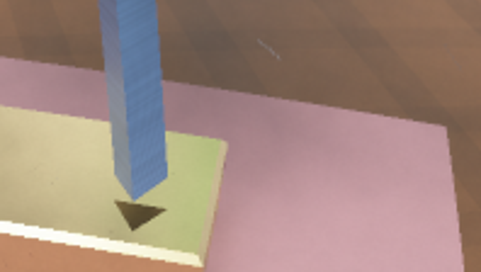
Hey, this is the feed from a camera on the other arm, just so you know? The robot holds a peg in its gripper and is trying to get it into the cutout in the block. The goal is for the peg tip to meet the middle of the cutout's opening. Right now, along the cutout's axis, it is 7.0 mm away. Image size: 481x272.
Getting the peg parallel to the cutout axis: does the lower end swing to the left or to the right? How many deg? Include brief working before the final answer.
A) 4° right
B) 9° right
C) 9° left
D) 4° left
Lower end at (138, 187)
30 mm back along its center line: (126, 40)
If it were straight, that would be at (152, 42)
The difference has a component of 25.7 px to the left
At about 5.77 px/mm, that's 25.7 / 5.77 = 4.5 mm
Its back end leans asin(4.5 / 30) = 9° that way, so its lower end points to the right
So: C

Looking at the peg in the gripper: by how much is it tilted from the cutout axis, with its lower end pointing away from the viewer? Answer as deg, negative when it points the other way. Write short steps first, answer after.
Lower end at (138, 187)
30 mm back along its center line: (126, 40)
If it were straight, that would be at (152, 42)
The difference has a component of 1.3 px away from the viewer
At about 2.51 px/mm, that's 1.3 / 2.51 = 0.5 mm
Its back end leans asin(0.5 / 30) = 1° that way, so its lower end points toward the viewer
So: -1

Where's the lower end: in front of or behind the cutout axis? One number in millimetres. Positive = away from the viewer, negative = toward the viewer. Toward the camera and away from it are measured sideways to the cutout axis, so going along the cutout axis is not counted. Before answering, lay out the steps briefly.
Lower end at (138, 187), cutout at (138, 213)
Gap along the axis ≈ 7.0 mm
Pushed straight in, it lands at (135, 217)
Its miss has a component of 4.7 px toward the viewer
Scale that way ≈ 2.98 px/mm
Offset = 4.7 / 2.98 = 1.6 mm
So: -1.6

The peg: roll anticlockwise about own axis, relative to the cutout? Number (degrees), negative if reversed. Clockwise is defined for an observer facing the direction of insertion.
0
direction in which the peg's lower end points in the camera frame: [0.14, 0.83, 0.53]
